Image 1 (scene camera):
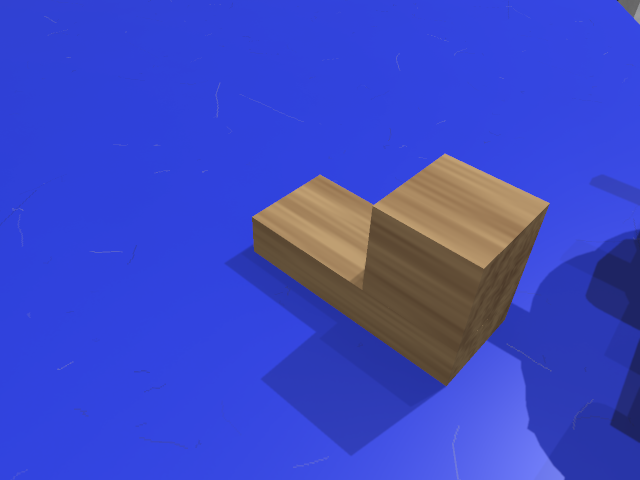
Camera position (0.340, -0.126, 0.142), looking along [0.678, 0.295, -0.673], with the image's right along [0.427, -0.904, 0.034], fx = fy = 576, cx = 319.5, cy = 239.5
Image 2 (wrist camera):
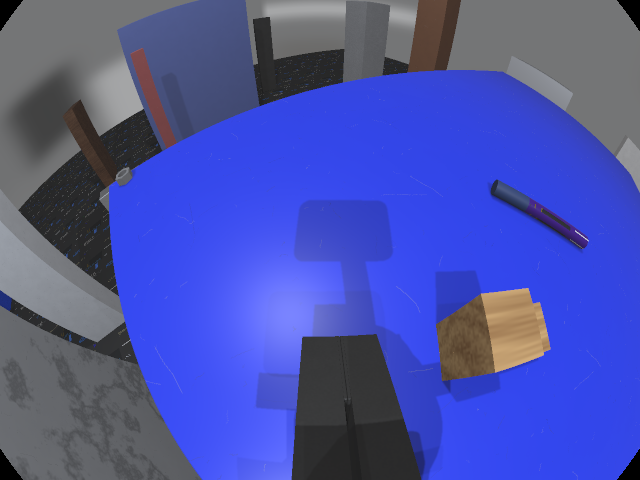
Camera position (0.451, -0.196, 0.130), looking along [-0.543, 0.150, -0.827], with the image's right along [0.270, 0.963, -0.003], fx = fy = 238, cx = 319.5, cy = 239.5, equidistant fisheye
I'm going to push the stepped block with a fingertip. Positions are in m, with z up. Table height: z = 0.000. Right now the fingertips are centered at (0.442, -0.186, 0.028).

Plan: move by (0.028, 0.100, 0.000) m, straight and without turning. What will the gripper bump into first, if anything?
The stepped block

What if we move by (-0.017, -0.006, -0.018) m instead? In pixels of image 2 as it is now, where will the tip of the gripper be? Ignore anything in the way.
(314, 330)

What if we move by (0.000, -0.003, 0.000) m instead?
(332, 356)

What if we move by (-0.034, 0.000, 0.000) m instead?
(317, 284)

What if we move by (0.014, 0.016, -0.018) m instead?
(376, 374)

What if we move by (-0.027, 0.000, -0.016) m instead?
(321, 307)

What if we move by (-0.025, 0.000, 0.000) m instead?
(322, 302)
